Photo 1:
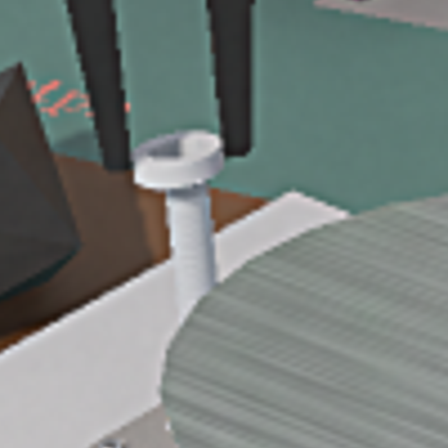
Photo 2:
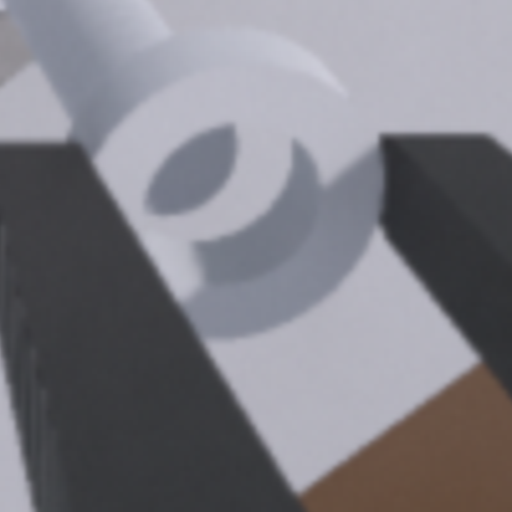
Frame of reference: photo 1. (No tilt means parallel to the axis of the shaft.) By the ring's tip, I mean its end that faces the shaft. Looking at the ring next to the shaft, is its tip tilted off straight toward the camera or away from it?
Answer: Its tip is tilted off toward the camera.

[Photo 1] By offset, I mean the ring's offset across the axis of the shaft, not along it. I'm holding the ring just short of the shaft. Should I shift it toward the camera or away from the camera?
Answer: I should shift it away from the camera.

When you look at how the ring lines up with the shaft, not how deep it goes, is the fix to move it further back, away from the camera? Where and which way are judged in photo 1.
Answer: Yes

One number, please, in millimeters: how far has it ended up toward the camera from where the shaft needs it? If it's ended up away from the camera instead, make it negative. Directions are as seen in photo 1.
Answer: +1 mm

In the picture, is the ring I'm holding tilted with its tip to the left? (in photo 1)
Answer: No

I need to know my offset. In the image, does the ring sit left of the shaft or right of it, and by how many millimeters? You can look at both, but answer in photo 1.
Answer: Left of it, 1 mm

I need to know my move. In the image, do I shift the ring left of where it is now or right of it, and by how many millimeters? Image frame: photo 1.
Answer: Right of it, 1 mm
